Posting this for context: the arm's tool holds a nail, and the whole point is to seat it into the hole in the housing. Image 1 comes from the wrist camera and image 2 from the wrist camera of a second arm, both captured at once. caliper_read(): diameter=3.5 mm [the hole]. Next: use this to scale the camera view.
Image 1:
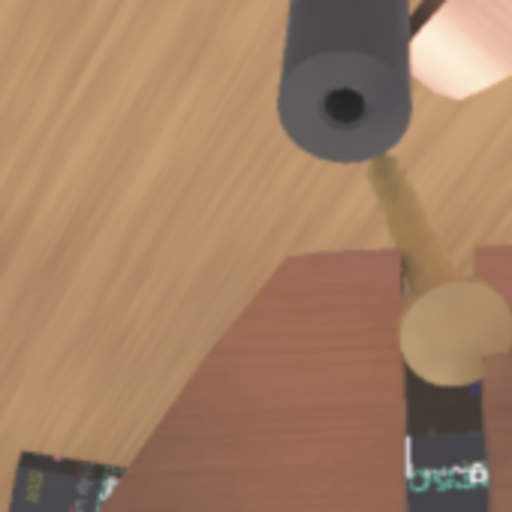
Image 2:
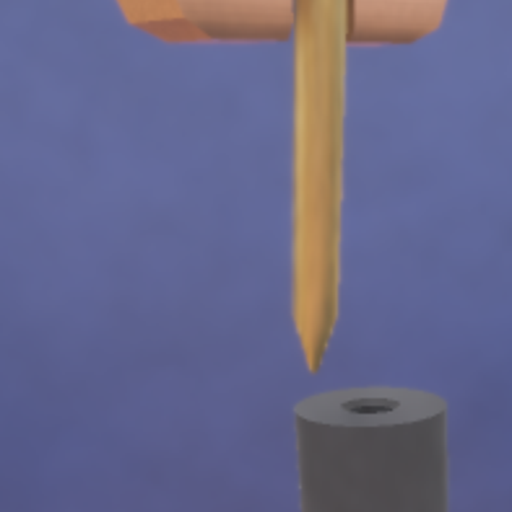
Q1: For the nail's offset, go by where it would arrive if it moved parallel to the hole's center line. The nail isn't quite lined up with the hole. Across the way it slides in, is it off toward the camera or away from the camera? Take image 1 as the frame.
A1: away

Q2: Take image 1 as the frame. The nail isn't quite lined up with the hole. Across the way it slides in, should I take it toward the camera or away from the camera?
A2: toward

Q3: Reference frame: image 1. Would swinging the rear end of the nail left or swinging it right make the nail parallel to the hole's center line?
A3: Left

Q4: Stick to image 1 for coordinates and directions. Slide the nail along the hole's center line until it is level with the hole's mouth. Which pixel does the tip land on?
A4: (377, 138)

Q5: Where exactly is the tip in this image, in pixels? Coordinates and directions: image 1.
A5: (377, 155)

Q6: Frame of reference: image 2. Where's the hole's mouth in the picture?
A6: (370, 405)

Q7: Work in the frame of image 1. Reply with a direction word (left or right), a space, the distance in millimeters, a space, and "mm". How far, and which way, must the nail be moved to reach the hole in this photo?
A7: left 2.9 mm

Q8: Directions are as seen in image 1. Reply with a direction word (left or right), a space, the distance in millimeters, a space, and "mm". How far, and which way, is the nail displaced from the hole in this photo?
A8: right 2.9 mm

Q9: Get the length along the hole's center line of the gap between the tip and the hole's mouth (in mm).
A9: 2.6 mm

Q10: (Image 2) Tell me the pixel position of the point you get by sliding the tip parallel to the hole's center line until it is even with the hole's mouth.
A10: (316, 405)

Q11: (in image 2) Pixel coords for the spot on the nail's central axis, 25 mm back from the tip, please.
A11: (320, 15)

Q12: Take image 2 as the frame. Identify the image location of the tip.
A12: (314, 372)

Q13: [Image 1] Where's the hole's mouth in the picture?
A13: (344, 108)

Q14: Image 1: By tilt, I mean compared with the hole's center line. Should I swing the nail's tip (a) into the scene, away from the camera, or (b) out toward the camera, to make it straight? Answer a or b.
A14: b

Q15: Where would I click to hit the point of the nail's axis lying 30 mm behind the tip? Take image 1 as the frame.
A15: (441, 297)

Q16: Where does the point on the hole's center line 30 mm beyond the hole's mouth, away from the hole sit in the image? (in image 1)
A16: (332, 350)
